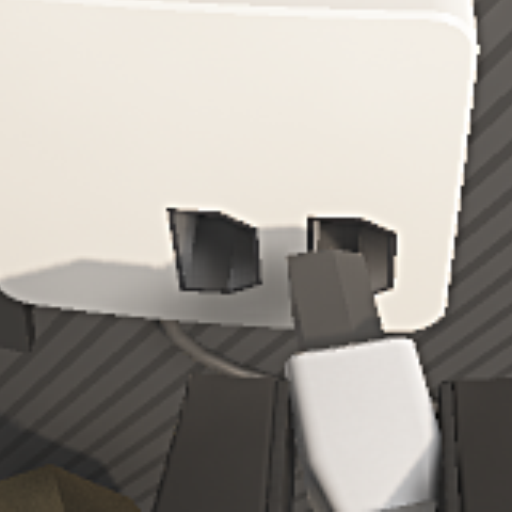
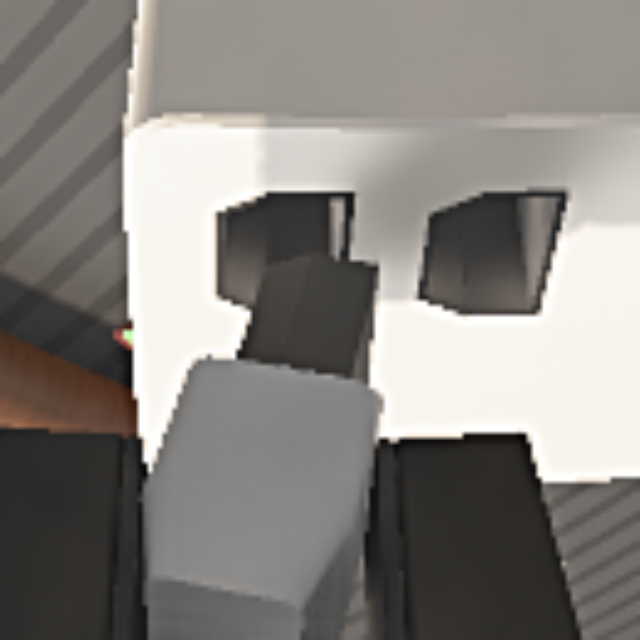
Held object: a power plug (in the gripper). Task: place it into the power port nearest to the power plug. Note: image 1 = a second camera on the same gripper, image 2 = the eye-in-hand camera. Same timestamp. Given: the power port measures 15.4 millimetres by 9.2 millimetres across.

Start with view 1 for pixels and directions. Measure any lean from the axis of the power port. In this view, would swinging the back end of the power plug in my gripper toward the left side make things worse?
No
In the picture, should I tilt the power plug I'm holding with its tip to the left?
No
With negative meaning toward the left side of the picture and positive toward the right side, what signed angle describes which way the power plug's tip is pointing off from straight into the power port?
-12.8°
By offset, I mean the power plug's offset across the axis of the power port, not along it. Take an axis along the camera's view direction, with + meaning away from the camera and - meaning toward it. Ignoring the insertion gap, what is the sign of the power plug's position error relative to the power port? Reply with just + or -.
-
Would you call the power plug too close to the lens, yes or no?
Yes
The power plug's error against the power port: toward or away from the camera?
Toward
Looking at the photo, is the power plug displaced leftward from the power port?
Yes
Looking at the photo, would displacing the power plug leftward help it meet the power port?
No
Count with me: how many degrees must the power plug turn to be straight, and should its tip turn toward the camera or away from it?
7.1 degrees, away from the camera.
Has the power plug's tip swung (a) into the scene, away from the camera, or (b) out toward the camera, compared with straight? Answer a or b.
b
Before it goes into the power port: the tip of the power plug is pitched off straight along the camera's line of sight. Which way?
Toward the lens
